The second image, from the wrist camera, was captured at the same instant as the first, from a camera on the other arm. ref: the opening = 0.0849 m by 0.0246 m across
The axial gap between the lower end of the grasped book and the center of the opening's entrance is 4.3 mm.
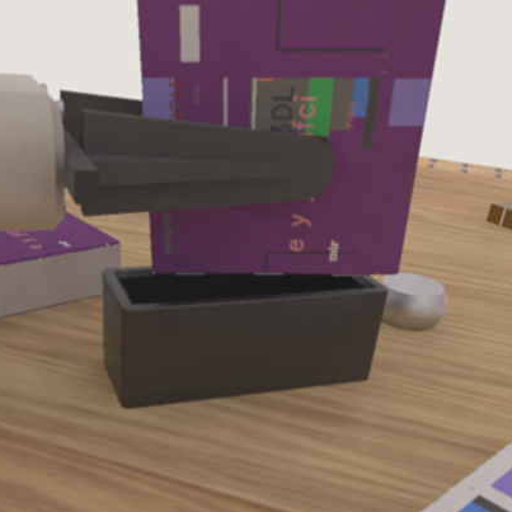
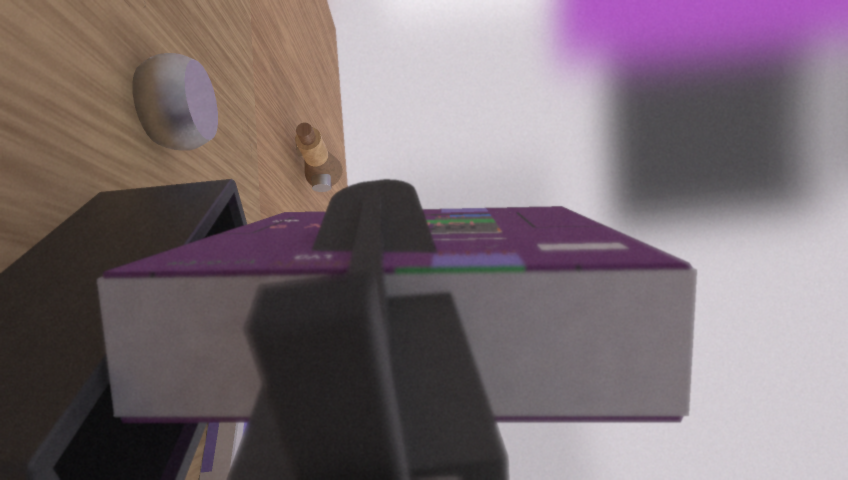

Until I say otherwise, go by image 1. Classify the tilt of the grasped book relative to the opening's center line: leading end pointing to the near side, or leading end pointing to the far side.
Far side
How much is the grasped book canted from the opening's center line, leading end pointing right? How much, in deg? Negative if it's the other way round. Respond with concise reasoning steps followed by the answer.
Leading end at (272, 260)
50 mm back along its center line: (281, 113)
If it were straight, that would be at (291, 111)
The difference has a component of 10.8 px left
At about 3.17 px/mm, that's 10.8 / 3.17 = 3.4 mm
Its tail end leans asin(3.4 / 50) = 4° that way, so its leading end points right
Answer: 4
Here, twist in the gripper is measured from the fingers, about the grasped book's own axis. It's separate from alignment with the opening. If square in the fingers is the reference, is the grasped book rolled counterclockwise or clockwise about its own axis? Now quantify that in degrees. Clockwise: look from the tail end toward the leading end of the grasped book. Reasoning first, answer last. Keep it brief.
Across its leading end, its midline runs from (156, 260) to (389, 261)
Square in the fingers, that would run from (160, 277) to (375, 245)
So it's rolled about 20° clockwise
Answer: Clockwise, 20°
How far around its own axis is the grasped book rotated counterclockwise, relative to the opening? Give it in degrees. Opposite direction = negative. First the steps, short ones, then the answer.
Across its leading end, its midline runs from (156, 260) to (389, 261)
Matched to the opening, that would run from (160, 277) to (375, 245)
So it's rolled about 20° clockwise
Answer: -20
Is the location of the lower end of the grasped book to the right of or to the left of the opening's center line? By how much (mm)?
Right, 8.3 mm
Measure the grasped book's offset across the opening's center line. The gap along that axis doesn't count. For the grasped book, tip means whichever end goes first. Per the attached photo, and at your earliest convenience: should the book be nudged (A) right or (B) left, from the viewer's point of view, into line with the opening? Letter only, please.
B
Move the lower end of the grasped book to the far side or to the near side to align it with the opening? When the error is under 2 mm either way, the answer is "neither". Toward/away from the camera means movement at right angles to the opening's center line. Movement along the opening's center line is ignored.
Near side
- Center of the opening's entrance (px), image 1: (246, 279)
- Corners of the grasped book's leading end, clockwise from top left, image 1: (159, 247), (383, 249), (395, 275), (153, 273)
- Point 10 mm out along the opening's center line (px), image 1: (249, 252)
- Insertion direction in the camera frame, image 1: [-0.07, 0.86, 0.51]
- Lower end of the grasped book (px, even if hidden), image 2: (225, 282)
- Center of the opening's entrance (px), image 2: (197, 334)
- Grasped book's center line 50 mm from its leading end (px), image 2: (443, 279)
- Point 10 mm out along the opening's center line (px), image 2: (243, 329)
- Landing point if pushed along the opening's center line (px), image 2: (206, 284)
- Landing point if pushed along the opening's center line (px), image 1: (271, 272)
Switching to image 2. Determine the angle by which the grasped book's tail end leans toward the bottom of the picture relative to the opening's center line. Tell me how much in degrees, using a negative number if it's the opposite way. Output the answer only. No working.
5
